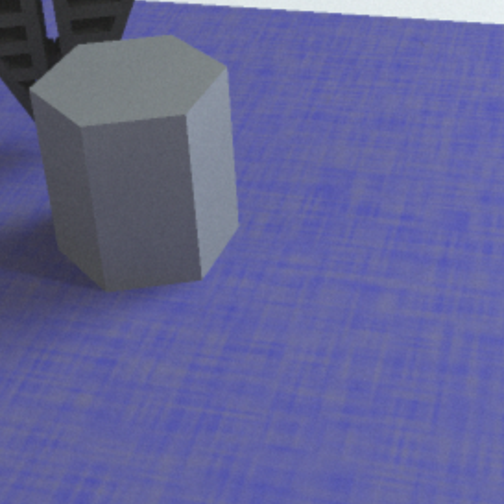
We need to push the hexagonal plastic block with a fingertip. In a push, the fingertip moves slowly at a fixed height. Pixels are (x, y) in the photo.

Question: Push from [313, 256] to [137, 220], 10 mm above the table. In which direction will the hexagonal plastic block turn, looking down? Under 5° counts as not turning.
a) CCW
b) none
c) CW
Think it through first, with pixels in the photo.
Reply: In the photo, it goes mostly left.
The center of mass is at [139, 161]. Projected to the push's height, it's at [144, 199].
The push's line passes below the center of mass.
Pushing left, below the center of mass, turns it clockwise.
Answer: c
